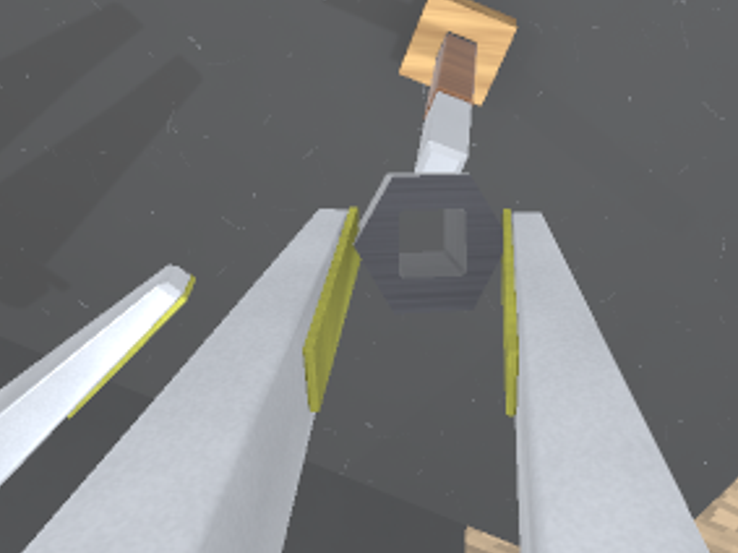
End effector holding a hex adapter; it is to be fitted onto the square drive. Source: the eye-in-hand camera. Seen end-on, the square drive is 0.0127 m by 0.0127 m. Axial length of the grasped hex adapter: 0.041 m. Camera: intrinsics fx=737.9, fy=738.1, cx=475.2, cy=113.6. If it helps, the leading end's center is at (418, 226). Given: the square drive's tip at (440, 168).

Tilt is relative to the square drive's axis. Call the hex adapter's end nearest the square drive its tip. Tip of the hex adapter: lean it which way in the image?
Right

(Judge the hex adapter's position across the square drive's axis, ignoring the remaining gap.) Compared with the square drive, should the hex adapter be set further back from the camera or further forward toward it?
Further back

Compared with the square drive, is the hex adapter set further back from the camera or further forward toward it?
Further forward

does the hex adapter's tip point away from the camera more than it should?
yes

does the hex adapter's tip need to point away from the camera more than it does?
no

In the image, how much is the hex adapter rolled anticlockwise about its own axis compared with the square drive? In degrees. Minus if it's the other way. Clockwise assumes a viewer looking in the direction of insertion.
22.2

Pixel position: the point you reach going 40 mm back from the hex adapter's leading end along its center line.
(432, 242)

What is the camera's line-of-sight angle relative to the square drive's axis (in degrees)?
29.1°

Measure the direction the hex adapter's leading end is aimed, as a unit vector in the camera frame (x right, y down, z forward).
[-0.14, 0.07, 0.99]

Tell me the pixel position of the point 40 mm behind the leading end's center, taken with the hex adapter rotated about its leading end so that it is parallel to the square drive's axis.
(399, 336)

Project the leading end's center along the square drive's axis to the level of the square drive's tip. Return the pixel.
(429, 160)

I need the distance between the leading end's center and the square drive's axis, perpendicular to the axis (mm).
4.0 mm
